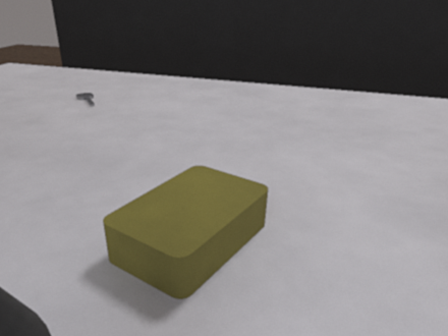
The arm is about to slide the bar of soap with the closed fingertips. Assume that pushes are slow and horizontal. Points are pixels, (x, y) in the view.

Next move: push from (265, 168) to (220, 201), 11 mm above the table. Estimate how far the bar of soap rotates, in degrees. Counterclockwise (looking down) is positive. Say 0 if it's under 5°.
0

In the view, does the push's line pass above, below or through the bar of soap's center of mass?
Through it

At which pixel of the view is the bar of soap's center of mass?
(191, 221)

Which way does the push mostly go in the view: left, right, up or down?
left
